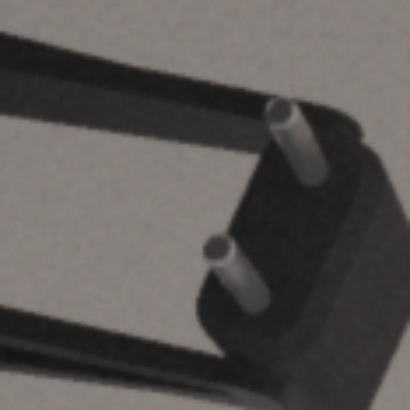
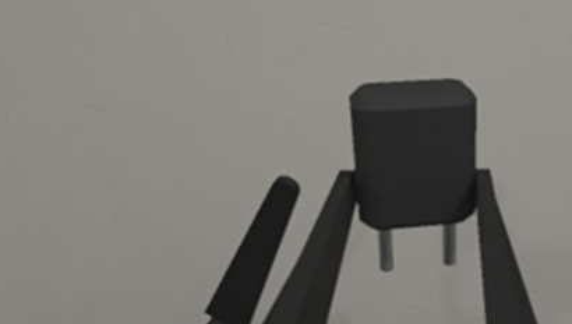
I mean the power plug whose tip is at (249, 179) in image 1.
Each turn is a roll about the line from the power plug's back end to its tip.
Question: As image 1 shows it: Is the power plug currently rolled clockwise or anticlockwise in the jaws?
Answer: clockwise
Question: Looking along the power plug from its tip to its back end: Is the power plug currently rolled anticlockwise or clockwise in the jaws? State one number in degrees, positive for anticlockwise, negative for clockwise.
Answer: -9.2
